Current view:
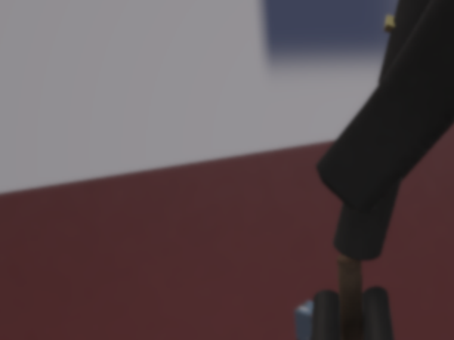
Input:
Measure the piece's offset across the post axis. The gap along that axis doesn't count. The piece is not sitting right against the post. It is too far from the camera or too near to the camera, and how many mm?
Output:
Too near to the camera, by 2.4 mm.

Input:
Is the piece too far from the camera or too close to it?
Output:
Too close to the camera, by 2.4 mm.

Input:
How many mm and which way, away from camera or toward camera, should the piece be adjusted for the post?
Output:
2.4 mm away from the camera.

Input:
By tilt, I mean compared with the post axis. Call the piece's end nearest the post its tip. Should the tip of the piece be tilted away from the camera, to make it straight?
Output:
No

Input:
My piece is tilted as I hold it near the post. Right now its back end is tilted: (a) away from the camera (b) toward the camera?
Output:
b

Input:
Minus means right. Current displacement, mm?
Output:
-1.8 mm

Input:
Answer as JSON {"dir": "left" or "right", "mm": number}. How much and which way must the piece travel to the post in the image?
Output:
{"dir": "left", "mm": 1.8}

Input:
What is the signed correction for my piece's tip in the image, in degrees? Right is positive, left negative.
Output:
15°

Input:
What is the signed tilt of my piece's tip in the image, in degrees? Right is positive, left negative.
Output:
-15°
